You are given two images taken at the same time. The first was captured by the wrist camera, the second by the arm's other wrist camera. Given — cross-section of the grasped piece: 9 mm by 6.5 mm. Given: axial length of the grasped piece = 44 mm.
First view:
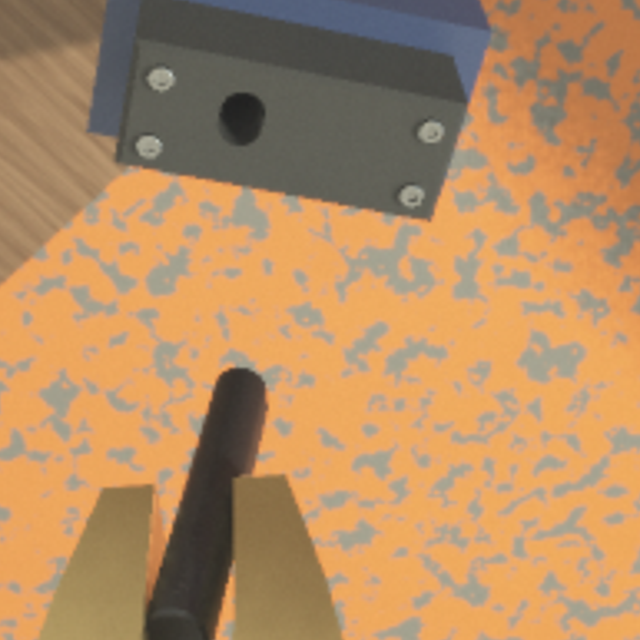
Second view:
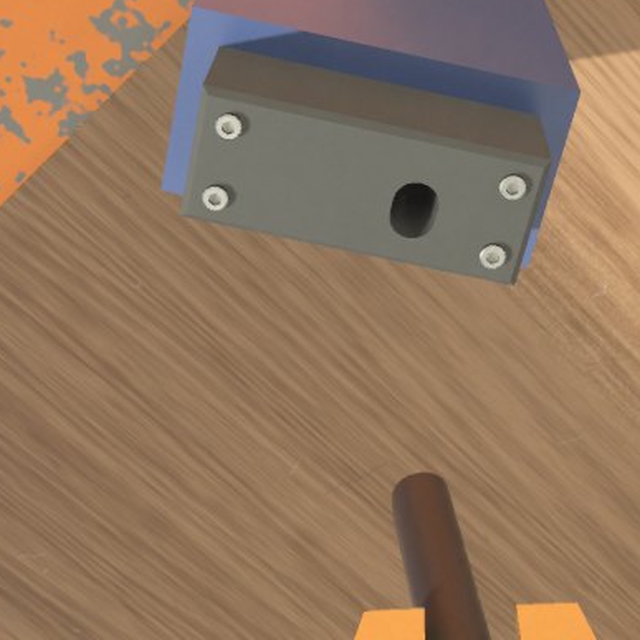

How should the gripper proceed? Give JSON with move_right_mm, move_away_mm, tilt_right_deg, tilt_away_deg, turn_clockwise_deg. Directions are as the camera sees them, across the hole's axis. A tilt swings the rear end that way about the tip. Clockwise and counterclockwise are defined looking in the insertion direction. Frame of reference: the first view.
{"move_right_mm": -0.1, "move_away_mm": 0.3, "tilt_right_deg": 8, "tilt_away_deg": 3, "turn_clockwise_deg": 17}
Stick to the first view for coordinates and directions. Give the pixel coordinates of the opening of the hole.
(241, 119)
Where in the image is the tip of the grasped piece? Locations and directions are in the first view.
(242, 395)
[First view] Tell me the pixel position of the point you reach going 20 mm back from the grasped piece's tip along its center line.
(216, 493)
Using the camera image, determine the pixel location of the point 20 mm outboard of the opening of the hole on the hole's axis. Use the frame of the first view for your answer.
(241, 172)
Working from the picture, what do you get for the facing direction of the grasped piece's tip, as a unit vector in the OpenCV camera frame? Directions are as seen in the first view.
[0.11, -0.52, 0.85]
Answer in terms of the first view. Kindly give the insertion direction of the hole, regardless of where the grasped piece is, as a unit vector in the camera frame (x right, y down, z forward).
[-0.04, -0.56, 0.83]
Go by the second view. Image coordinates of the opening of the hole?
(413, 210)
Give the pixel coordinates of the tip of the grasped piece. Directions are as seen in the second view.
(420, 502)
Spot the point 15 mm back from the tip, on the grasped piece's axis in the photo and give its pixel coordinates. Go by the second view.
(443, 595)
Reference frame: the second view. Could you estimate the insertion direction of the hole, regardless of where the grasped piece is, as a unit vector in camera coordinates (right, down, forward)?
[0.02, -0.42, 0.91]
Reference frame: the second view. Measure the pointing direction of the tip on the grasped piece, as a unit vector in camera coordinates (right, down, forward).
[-0.12, -0.46, 0.88]
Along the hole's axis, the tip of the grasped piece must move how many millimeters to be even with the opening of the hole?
81.0 mm
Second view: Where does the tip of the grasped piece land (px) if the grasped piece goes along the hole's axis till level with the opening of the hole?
(413, 212)
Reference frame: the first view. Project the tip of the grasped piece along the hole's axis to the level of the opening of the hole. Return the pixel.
(241, 117)
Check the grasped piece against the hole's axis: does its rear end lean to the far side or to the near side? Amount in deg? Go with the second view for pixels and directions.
3° to the far side
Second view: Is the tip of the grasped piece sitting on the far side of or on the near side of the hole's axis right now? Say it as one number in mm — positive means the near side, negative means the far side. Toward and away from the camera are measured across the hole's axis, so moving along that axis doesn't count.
-0.3
